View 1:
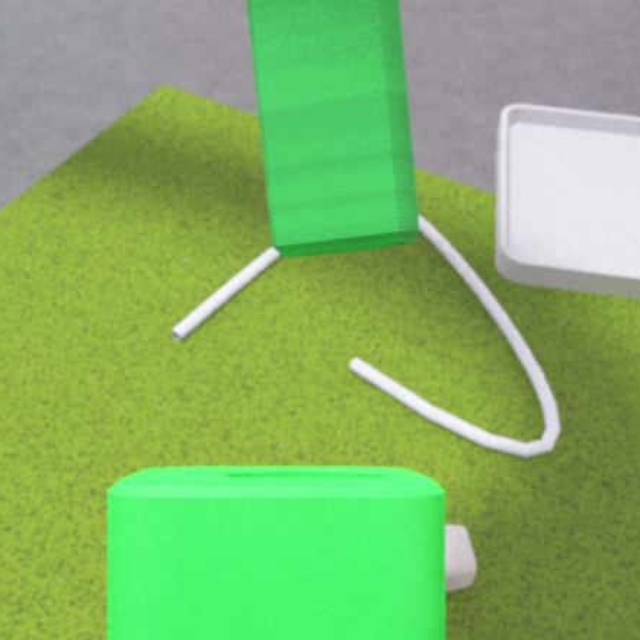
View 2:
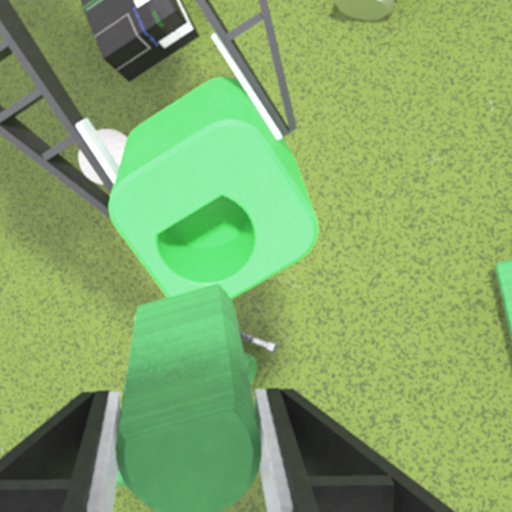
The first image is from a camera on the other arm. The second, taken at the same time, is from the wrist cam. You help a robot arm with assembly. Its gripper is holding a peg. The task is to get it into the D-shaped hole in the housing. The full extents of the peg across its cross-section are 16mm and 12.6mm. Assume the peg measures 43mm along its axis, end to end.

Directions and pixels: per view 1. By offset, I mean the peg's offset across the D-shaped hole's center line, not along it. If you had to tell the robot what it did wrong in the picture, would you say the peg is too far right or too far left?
I'd say it's too far right.

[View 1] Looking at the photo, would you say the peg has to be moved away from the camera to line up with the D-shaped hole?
No

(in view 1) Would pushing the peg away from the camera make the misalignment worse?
Yes

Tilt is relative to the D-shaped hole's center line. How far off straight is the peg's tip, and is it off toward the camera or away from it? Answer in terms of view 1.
7°, away from the camera

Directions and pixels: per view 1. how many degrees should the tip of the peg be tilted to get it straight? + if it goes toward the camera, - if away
+7°

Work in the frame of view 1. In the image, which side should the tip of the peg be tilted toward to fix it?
Left

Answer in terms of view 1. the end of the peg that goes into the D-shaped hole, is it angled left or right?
right

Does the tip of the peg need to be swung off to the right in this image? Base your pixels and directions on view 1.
No.
